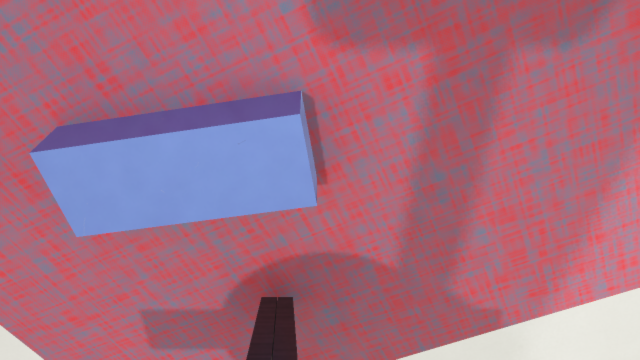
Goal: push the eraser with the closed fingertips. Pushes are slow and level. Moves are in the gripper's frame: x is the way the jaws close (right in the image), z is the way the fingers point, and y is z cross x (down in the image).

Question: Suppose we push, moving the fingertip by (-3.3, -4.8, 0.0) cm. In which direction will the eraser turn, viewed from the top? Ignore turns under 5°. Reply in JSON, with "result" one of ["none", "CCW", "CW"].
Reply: {"result": "CW"}
